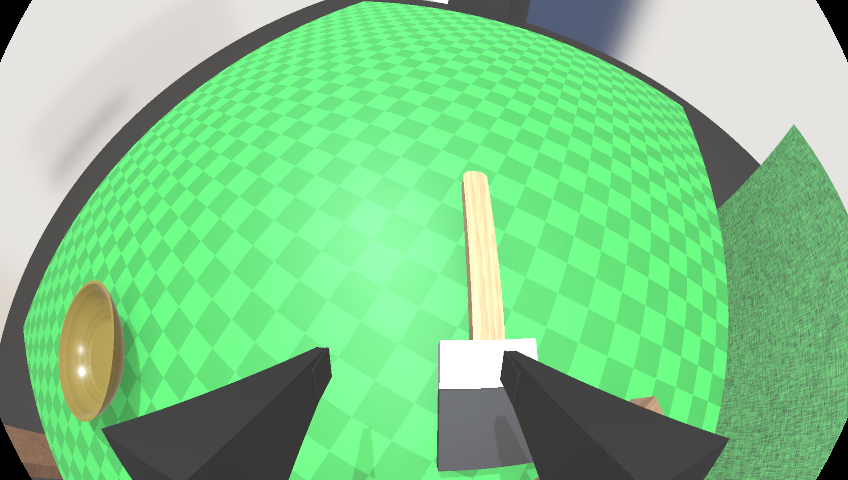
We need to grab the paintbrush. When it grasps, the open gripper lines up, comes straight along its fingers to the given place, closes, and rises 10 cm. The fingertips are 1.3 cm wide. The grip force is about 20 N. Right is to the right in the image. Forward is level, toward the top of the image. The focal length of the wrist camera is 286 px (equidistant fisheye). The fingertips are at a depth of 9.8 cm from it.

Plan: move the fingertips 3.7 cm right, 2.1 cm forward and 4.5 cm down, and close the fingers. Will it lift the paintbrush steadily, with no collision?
Yes

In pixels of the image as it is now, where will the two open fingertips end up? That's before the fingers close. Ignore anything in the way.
(425, 335) and (538, 331)

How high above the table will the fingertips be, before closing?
1.0 cm

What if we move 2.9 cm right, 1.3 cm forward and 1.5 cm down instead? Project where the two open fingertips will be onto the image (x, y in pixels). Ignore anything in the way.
(409, 339) and (550, 335)

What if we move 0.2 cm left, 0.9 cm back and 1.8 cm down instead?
(336, 386) and (486, 389)
